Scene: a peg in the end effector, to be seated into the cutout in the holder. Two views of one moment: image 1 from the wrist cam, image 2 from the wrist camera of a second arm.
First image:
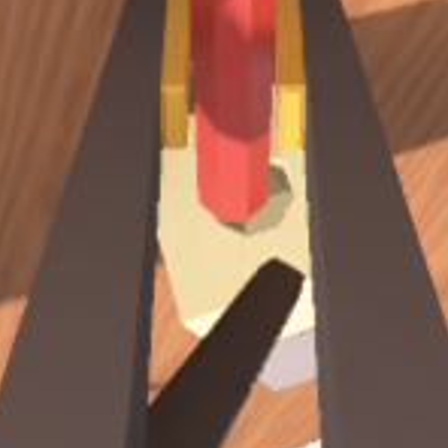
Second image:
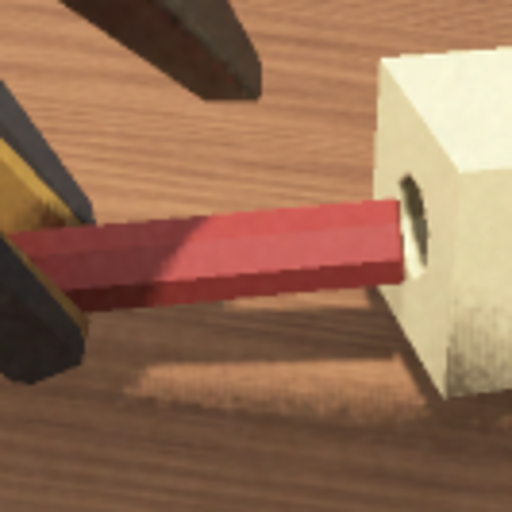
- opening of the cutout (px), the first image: (250,193)
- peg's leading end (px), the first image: (233,190)
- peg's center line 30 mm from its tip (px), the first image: (233,31)
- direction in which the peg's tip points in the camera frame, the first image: [0.00, 0.56, 0.83]
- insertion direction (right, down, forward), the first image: [0.24, 0.35, 0.90]
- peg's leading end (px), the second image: (402,240)
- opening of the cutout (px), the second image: (411,225)
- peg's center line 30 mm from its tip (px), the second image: (53,272)
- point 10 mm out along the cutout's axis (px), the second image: (300,237)
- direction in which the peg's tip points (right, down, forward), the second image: [0.99, -0.09, 0.09]
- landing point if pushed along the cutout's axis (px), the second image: (416,238)
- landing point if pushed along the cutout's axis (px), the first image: (236,193)
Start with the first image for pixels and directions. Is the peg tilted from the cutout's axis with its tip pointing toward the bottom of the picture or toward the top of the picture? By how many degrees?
down, 13°
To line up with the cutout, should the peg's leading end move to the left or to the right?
right
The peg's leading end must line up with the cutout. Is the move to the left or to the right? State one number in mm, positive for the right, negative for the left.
1.7
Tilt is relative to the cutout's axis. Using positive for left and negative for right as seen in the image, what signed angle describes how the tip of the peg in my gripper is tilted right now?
14°
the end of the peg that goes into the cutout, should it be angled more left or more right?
right
